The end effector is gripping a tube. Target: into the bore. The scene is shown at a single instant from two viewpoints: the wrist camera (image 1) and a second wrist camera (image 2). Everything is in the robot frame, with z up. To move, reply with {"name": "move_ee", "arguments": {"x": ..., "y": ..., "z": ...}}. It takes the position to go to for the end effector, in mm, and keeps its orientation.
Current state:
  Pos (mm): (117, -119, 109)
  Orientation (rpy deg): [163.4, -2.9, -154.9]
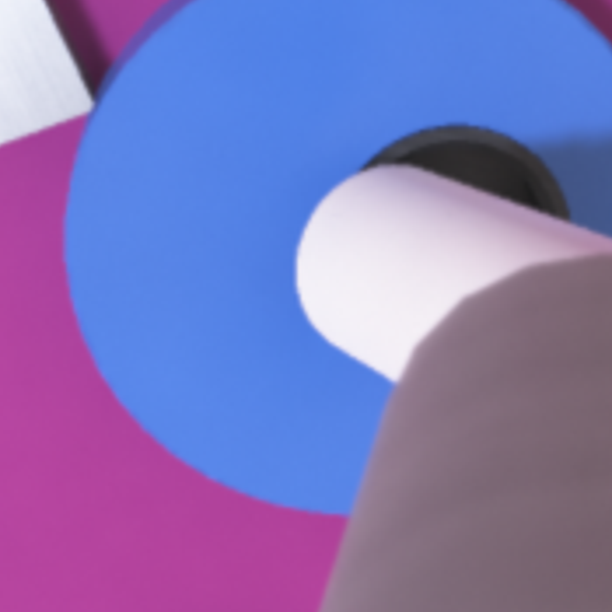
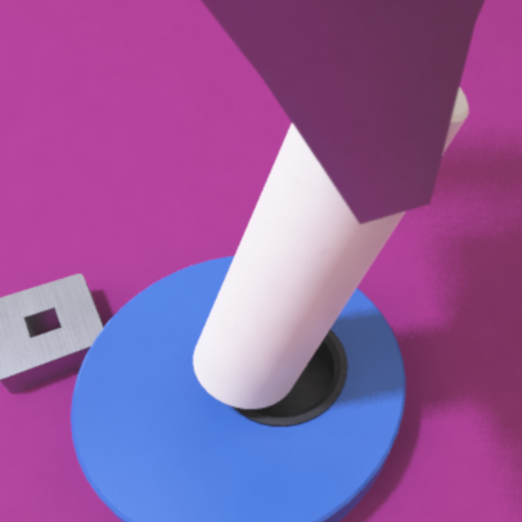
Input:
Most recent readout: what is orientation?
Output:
[163.4, -2.9, -154.9]
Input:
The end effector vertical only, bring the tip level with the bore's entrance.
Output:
{"name": "move_ee", "arguments": {"x": 117, "y": -119, "z": 103}}
